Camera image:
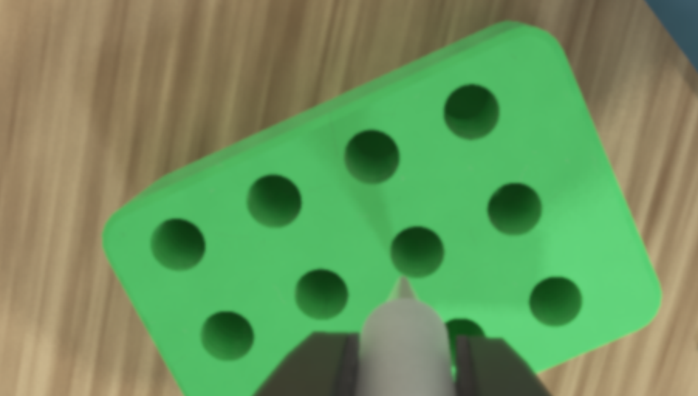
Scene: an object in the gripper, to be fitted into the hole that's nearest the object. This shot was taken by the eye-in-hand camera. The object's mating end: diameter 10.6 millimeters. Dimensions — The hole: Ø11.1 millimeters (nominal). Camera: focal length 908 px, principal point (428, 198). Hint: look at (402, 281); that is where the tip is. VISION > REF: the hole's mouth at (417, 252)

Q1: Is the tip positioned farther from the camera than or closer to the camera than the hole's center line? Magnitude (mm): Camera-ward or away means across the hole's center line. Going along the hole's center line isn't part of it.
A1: farther, 4.6 mm
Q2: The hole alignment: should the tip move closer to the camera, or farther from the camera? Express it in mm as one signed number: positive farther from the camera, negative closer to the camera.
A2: -4.6
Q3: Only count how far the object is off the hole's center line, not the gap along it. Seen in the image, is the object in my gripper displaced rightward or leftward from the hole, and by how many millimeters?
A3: Leftward, 2.9 mm
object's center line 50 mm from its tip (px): (405, 390)
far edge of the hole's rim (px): (417, 278)
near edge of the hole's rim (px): (417, 225)
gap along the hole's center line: 4.6 mm
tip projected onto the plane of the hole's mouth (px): (403, 274)
